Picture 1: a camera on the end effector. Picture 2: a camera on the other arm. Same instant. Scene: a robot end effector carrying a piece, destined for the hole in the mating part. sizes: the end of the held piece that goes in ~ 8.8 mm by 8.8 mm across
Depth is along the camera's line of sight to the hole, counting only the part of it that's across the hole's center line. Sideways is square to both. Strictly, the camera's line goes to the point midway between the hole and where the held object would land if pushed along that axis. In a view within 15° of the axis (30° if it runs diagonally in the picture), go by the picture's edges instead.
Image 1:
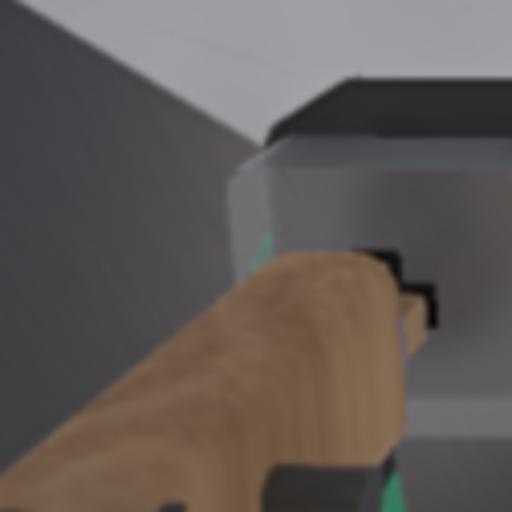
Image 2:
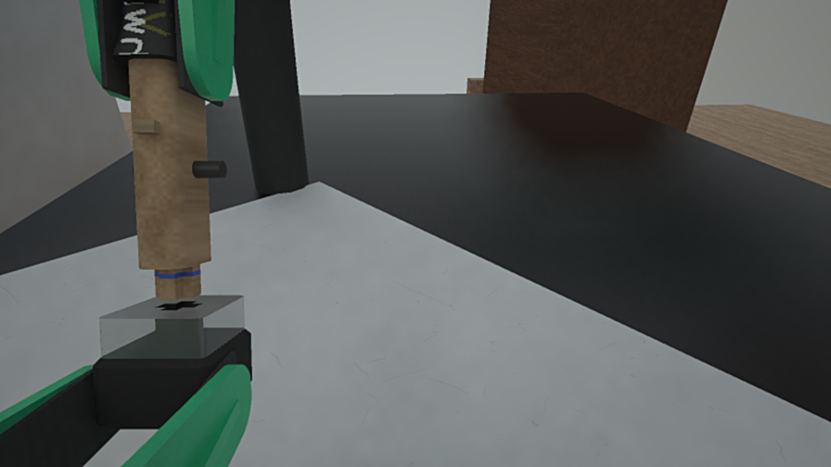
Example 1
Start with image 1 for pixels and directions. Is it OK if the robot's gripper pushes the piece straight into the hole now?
Yes. It's lined up and straight, so guide it straight in.
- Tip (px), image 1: (370, 315)
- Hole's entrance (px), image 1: (380, 304)
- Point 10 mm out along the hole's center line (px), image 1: (329, 355)
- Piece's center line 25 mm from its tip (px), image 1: (222, 462)
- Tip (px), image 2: (178, 296)
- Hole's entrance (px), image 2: (179, 305)
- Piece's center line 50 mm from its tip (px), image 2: (169, 79)
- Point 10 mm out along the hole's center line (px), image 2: (177, 263)
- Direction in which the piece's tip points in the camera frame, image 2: [0.00, 1.00, 0.07]
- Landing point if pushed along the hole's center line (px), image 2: (179, 305)
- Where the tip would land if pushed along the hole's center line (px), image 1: (381, 304)
